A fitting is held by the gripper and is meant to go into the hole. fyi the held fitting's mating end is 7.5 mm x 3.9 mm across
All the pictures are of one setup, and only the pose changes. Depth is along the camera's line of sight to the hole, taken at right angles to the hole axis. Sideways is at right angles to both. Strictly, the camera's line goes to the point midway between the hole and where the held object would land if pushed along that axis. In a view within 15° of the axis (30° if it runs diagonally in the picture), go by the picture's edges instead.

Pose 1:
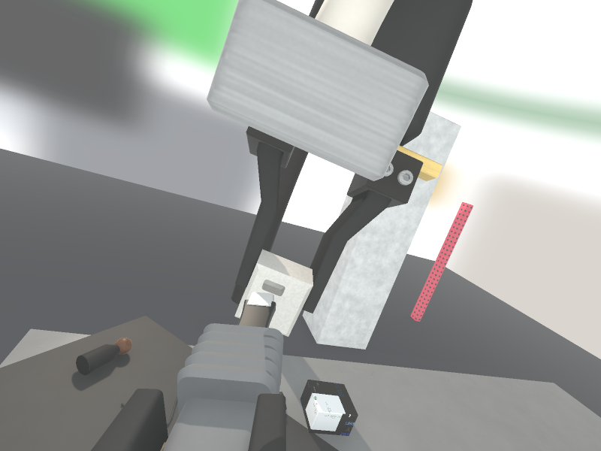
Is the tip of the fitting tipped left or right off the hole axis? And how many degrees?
Right, 2°
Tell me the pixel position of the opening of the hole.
[273, 287]
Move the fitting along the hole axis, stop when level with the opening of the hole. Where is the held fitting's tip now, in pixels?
[266, 284]
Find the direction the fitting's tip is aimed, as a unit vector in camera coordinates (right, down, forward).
[0.04, -0.26, 0.96]

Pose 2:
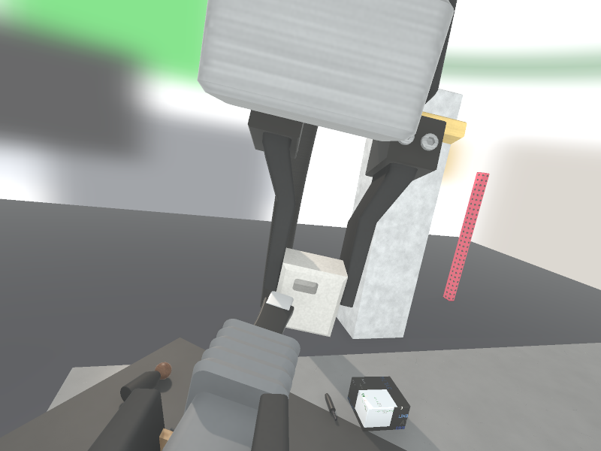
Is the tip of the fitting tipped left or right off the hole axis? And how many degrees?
Right, 7°
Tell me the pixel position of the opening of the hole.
[305, 286]
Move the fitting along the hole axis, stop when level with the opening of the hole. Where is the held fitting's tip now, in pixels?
[281, 295]
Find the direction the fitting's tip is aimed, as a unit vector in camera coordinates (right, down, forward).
[0.15, -0.26, 0.96]

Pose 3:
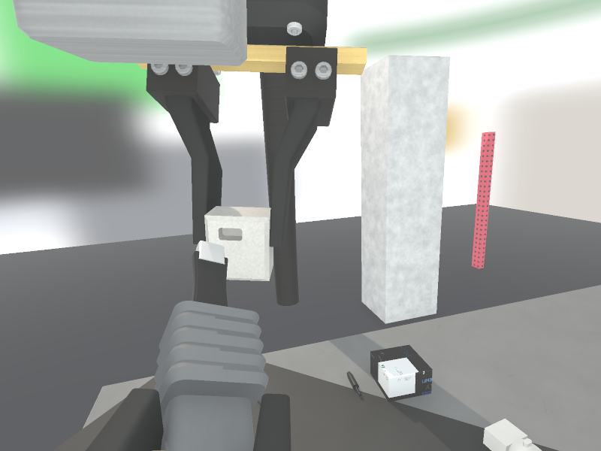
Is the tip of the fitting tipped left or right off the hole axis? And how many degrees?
Left, 14°
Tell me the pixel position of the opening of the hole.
[230, 234]
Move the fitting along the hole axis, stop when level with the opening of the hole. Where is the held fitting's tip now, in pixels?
[221, 234]
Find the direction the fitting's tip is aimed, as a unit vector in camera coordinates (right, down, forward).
[-0.22, -0.57, 0.79]

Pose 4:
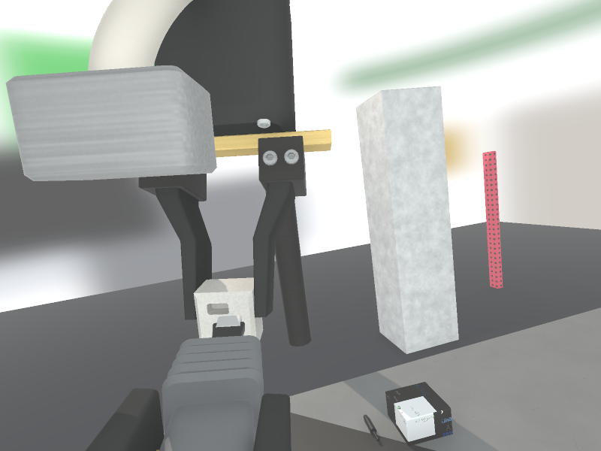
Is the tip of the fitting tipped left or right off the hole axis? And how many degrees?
Left, 7°
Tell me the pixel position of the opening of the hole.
[217, 309]
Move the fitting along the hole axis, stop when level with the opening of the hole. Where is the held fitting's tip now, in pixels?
[238, 306]
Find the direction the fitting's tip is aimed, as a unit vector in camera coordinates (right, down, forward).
[-0.15, -0.11, 0.98]

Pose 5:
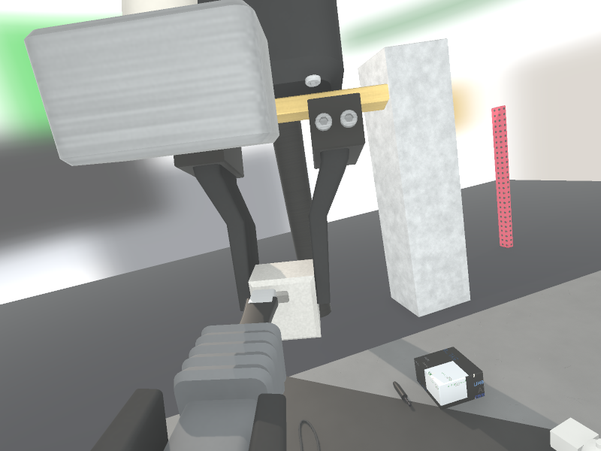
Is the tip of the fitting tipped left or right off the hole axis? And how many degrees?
Right, 1°
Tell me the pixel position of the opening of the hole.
[276, 297]
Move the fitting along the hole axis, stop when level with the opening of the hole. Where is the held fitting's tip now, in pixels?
[265, 292]
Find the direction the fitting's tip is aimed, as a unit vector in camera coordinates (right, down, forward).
[0.05, -0.28, 0.96]

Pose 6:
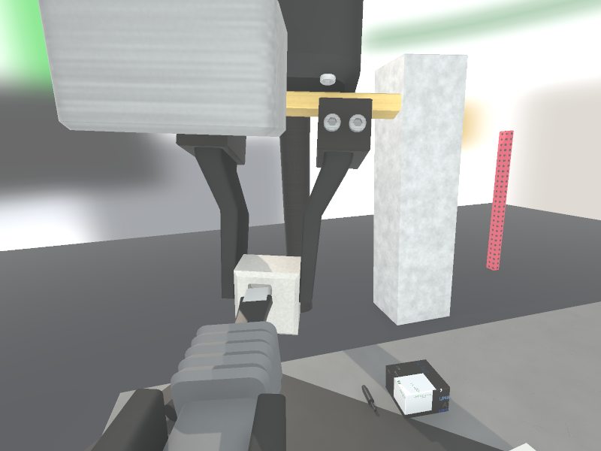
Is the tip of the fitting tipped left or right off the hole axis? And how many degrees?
Left, 2°
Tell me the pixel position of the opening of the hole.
[259, 290]
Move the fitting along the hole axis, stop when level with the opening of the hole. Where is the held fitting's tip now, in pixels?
[259, 290]
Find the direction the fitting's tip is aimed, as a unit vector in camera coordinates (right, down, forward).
[0.02, -0.29, 0.96]

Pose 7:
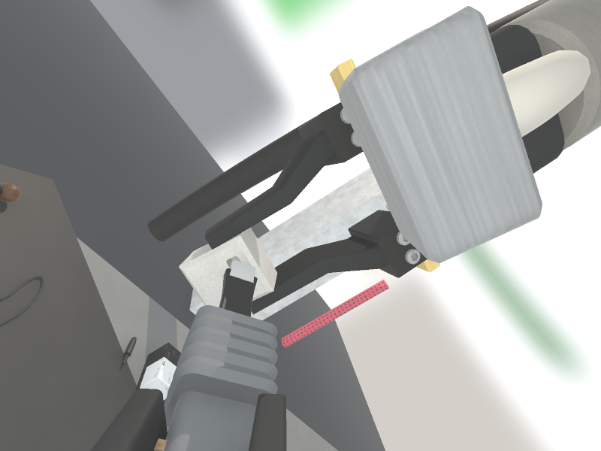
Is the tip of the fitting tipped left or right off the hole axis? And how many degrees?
Left, 9°
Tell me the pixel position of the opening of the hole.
[237, 268]
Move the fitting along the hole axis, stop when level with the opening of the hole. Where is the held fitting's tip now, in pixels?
[243, 265]
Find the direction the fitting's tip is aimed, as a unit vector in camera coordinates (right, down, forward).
[-0.06, -0.45, 0.89]

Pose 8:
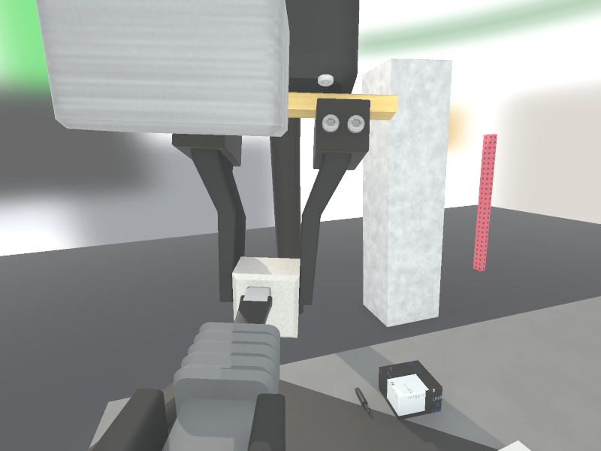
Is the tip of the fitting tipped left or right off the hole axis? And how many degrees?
0°
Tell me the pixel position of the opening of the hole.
[259, 292]
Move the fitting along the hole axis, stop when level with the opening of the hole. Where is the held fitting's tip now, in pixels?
[259, 292]
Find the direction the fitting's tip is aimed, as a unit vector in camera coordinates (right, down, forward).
[0.02, -0.29, 0.96]
